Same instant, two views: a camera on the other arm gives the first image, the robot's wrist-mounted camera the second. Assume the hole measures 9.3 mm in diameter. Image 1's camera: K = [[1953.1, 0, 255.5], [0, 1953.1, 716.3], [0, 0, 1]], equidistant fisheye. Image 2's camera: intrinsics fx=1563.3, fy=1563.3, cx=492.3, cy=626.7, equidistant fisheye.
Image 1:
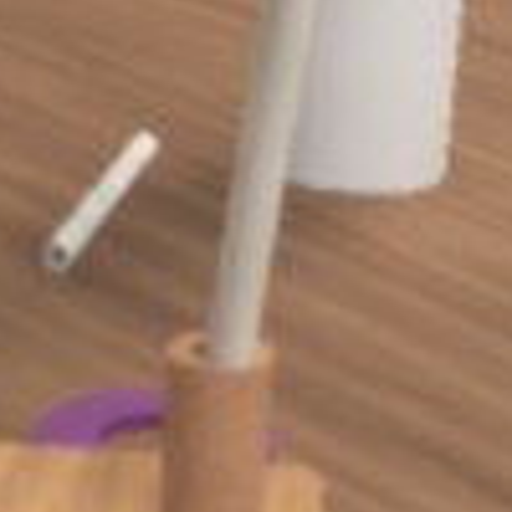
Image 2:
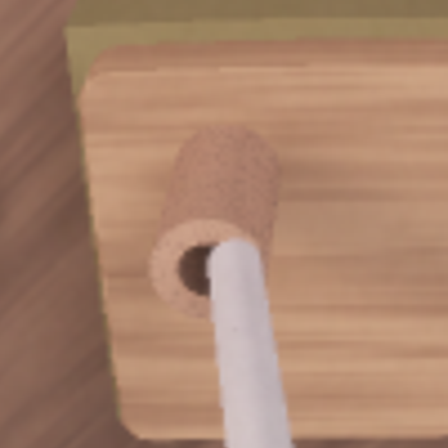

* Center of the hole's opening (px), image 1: (220, 350)
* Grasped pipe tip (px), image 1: (228, 356)
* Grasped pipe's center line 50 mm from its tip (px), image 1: (277, 72)
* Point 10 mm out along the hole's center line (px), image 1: (223, 293)
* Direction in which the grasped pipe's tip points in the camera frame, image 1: [-0.15, 0.74, 0.66]
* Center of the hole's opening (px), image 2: (208, 270)
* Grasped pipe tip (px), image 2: (234, 263)
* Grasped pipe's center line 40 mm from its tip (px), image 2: (253, 404)
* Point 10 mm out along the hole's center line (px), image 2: (201, 308)
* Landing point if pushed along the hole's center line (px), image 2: (235, 260)
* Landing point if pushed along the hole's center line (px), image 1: (228, 360)

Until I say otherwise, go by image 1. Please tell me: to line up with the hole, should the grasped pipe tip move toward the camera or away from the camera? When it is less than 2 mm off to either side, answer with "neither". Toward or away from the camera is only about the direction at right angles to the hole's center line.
Away

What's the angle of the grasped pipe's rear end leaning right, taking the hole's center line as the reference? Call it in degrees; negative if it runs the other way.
5

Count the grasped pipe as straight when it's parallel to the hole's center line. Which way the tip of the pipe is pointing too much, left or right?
It points too much to the left.

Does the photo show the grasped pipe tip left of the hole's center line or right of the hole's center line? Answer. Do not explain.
Right

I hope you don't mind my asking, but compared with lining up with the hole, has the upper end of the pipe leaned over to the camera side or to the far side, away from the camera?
Camera side

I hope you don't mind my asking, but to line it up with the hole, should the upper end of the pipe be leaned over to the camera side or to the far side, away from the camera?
Far side

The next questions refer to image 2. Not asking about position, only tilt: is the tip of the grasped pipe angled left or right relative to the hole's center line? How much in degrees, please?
Left, 7°

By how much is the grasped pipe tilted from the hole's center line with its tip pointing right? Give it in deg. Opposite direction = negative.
-7
